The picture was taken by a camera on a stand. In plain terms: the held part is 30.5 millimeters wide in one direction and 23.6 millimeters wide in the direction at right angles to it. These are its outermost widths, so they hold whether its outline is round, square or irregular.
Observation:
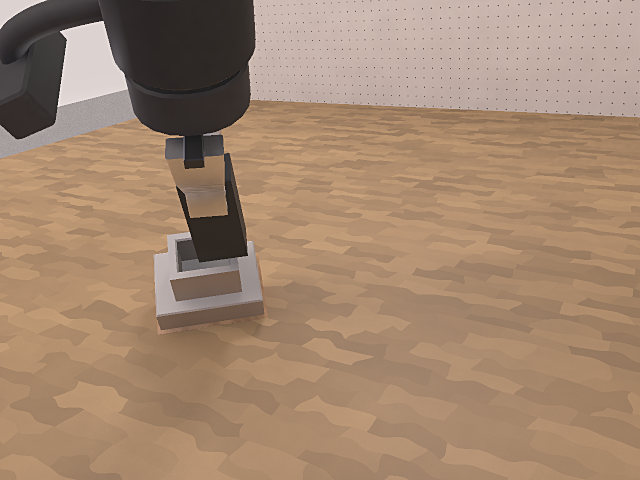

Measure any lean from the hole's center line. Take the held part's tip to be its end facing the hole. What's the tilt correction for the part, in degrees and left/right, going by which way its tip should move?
3° left

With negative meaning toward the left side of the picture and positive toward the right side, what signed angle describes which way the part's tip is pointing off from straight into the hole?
+3°

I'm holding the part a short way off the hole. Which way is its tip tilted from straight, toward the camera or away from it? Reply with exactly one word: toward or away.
toward

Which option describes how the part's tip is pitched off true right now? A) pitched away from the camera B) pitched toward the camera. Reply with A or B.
B

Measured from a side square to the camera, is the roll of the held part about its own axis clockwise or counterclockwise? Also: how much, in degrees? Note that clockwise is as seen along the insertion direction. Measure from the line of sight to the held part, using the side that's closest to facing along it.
9 deg clockwise

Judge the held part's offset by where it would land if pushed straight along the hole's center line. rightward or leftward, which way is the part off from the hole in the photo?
rightward

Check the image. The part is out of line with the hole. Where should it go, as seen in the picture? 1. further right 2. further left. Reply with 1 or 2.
2

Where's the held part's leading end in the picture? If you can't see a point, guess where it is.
(223, 246)

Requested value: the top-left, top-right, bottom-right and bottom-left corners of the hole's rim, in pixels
(176, 240), (225, 234), (228, 264), (178, 271)

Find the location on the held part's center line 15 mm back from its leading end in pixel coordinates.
(219, 230)

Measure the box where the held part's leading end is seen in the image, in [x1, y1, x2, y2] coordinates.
[200, 230, 246, 262]

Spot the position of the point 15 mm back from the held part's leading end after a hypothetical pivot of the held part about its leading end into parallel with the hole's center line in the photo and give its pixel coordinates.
(220, 231)

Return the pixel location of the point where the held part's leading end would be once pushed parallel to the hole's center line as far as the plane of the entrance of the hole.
(223, 249)

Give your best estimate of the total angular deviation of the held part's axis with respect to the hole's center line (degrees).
6

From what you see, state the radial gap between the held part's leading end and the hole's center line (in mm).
14
